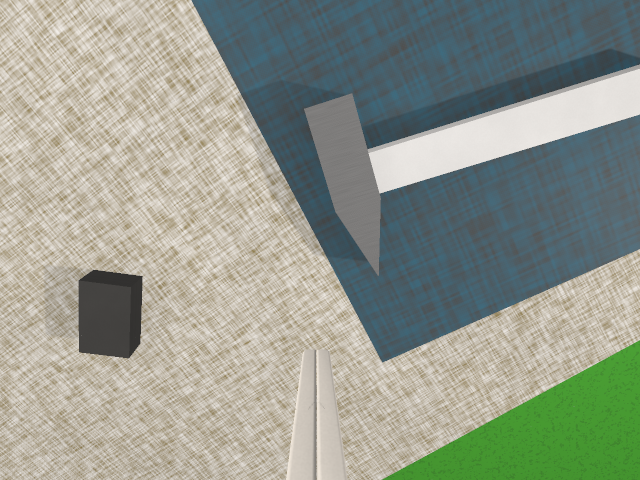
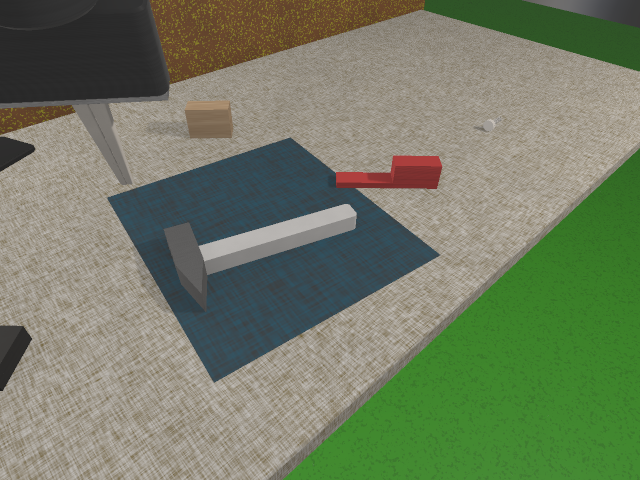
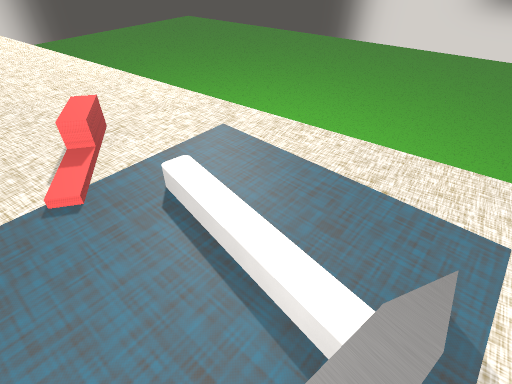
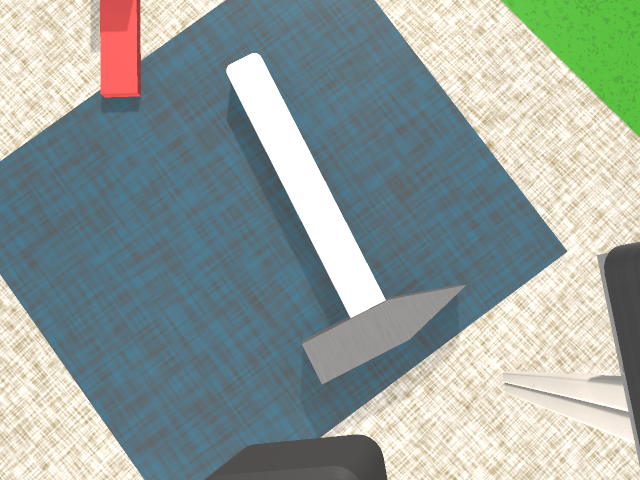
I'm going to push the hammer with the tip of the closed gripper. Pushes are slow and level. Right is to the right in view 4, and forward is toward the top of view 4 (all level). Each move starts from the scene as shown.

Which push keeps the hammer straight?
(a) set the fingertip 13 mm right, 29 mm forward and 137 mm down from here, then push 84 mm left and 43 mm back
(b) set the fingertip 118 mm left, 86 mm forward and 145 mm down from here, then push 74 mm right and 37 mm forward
(a)

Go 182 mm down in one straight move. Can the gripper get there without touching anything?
No.

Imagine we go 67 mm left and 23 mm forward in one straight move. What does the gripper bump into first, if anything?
Nothing

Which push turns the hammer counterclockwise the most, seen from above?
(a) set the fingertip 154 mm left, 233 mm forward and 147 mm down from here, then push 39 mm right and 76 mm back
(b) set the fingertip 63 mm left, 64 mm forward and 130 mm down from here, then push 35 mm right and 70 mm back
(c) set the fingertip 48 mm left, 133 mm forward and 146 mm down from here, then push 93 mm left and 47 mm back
(c)

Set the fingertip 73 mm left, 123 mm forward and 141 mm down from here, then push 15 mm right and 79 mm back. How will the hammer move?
It slides, and turns counterclockwise by about 15° (seen from above).

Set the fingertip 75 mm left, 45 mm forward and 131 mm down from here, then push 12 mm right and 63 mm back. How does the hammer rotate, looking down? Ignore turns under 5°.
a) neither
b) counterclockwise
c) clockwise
b

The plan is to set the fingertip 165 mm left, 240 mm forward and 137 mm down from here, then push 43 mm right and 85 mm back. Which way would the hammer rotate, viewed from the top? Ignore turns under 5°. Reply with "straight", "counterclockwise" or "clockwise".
straight

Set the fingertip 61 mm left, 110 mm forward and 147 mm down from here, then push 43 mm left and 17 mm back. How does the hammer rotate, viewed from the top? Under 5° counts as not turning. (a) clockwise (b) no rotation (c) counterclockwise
c

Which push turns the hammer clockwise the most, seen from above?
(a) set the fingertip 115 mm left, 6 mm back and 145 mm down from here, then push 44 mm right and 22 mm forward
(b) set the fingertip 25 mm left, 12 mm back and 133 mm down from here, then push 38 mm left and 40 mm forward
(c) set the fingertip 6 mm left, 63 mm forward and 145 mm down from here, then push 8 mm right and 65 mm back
(c)

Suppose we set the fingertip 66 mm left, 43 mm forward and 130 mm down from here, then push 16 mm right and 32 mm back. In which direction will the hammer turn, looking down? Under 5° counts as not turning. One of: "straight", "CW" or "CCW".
straight
